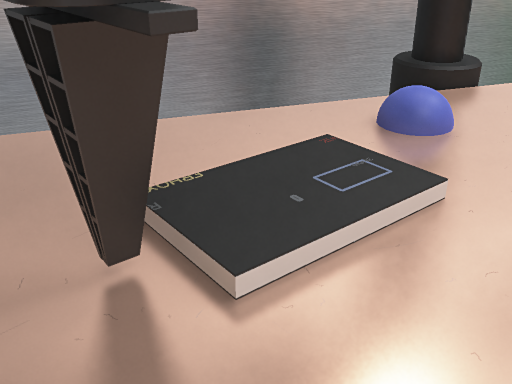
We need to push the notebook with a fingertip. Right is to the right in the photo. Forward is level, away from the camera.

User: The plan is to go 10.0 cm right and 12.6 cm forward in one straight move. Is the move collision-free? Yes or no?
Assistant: No
